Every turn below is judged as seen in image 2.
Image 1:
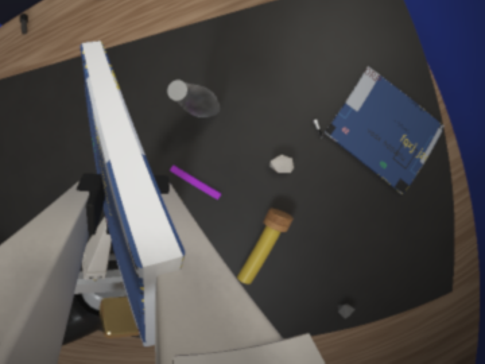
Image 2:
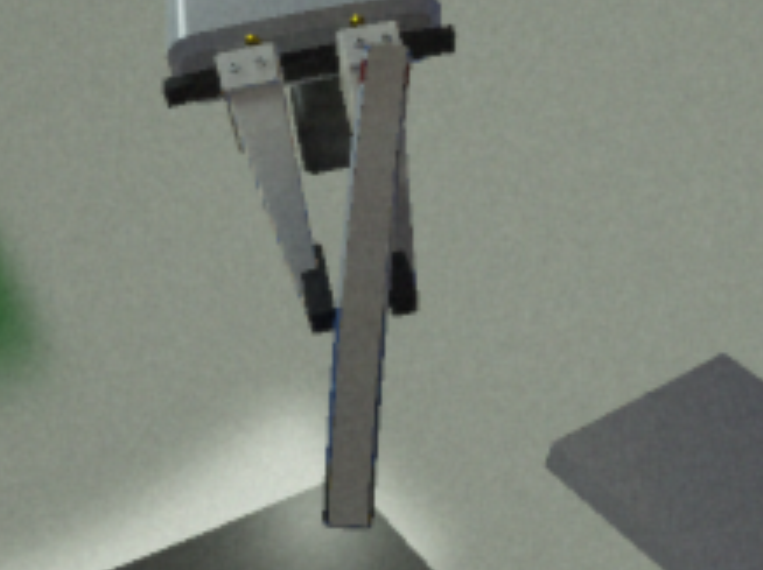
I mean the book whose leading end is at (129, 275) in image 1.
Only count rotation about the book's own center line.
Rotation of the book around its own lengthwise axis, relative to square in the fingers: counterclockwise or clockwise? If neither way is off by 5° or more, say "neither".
Clockwise
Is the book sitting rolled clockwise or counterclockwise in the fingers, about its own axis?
Clockwise
